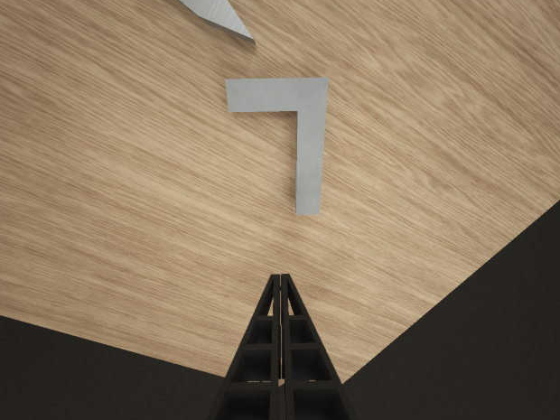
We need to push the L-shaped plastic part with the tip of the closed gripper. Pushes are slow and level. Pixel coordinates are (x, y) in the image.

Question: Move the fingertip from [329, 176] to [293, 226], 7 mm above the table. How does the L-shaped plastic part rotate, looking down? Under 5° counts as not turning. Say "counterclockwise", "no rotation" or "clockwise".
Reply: clockwise

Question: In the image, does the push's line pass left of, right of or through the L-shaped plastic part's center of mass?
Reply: Right of it

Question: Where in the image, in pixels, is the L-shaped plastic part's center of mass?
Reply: [295, 135]

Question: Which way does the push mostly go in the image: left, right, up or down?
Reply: down
